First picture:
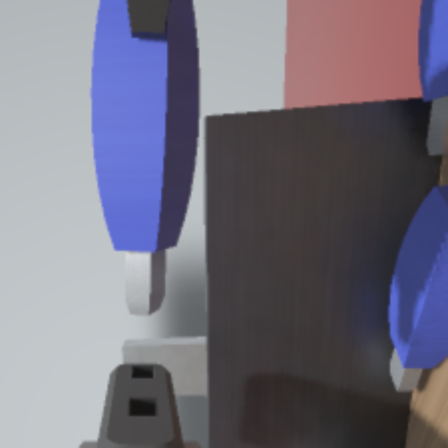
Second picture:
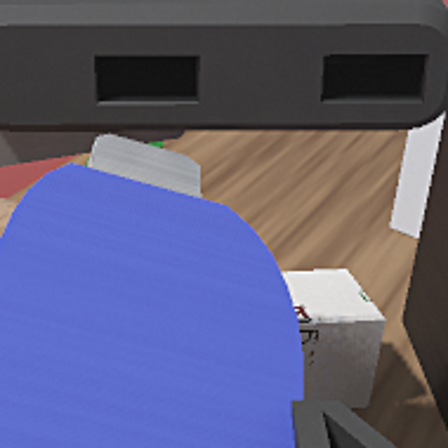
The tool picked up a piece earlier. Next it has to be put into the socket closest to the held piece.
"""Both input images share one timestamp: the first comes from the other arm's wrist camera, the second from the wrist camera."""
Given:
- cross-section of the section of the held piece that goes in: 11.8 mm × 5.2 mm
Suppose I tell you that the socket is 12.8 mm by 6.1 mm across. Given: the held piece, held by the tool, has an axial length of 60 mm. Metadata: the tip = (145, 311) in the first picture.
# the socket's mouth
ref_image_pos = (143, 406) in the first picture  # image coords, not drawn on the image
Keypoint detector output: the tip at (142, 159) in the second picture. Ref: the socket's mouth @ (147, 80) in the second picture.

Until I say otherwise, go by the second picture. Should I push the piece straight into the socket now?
No. Twist the piece 18 degrees anticlockwise, as seen from its back end. Then guide it straight in.
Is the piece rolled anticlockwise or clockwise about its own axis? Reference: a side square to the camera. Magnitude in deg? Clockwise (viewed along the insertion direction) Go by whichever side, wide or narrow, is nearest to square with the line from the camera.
13 degrees clockwise
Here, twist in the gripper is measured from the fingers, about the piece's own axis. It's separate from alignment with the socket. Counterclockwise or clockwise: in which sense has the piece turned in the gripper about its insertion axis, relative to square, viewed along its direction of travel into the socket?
Clockwise
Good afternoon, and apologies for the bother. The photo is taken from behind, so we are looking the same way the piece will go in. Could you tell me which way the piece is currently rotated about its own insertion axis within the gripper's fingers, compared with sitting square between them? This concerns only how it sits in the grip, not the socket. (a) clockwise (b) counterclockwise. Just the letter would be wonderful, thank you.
a
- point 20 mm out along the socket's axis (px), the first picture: (143, 319)
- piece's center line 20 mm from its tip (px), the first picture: (147, 210)
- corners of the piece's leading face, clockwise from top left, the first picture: (130, 314), (143, 307), (160, 308), (148, 316)
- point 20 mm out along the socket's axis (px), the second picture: (143, 149)
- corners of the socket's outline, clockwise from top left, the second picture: (96, 57), (197, 57), (197, 102), (98, 102)
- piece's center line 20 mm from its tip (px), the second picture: (135, 255)
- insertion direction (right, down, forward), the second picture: [-0.01, -0.49, 0.87]
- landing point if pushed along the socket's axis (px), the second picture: (146, 83)
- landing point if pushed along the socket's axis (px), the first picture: (144, 406)
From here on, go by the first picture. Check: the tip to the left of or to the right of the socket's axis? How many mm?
0.4 mm right
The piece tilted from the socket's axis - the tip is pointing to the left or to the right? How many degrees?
1 degree left
